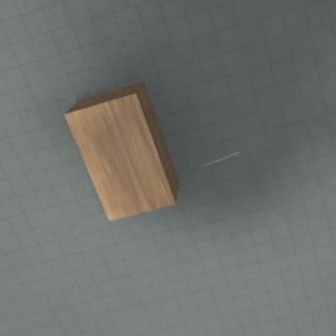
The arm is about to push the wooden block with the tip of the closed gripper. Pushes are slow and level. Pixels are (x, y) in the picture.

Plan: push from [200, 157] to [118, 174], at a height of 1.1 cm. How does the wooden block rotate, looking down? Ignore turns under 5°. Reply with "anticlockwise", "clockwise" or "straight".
clockwise
